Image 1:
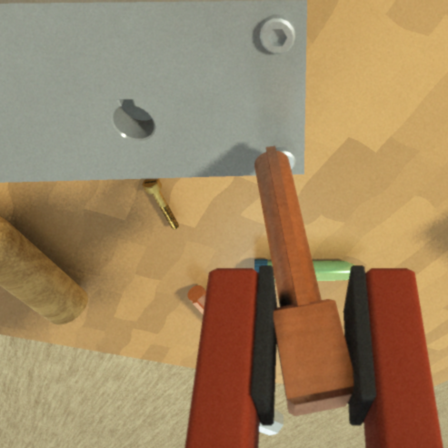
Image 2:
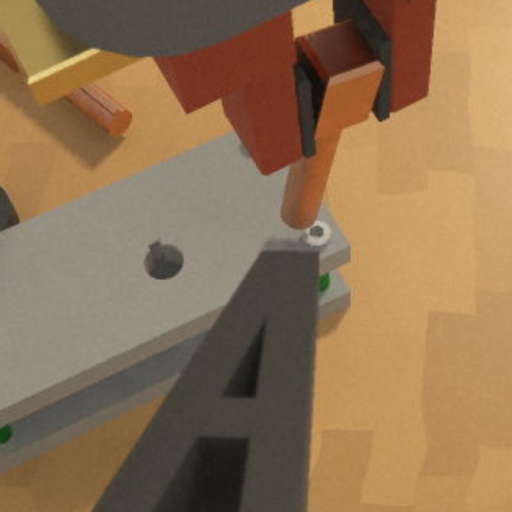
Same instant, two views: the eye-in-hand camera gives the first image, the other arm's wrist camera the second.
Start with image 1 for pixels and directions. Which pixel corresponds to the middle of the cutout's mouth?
[133, 123]
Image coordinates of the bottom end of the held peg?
[271, 163]
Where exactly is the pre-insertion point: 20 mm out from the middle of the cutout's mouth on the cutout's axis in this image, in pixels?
[115, 187]
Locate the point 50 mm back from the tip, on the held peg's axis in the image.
[316, 377]
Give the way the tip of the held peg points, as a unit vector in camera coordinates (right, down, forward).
[-0.19, -0.86, 0.47]
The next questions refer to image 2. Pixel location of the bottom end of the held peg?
[298, 213]
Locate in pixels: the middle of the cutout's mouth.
[163, 261]
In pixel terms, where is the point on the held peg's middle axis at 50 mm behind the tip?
[336, 66]
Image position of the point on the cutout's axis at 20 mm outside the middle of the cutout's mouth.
[146, 212]
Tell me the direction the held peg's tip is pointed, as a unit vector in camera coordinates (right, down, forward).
[-0.15, 0.41, 0.90]
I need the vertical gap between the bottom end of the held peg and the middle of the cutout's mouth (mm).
6.2 mm
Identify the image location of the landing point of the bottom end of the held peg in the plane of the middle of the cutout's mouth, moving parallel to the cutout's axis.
[299, 228]
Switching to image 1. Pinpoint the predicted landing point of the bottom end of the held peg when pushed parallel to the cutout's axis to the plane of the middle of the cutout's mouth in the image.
[271, 145]
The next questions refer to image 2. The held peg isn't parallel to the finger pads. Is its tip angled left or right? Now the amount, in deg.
Left, 10.8°
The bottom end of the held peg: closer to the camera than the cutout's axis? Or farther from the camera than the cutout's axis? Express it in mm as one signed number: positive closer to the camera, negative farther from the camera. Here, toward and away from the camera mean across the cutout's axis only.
-1.6
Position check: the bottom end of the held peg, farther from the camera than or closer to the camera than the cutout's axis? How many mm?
Farther, 1.6 mm
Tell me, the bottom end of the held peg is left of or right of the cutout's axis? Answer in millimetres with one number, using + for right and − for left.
30.8
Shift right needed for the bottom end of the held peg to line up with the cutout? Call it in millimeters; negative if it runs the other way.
-30.8
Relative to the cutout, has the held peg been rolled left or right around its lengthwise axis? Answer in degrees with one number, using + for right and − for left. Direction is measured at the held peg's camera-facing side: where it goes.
0.8
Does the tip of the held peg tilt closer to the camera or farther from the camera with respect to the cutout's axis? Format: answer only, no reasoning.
Farther
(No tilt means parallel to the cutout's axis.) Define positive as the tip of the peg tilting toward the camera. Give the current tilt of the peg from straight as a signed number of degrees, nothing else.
-4.1
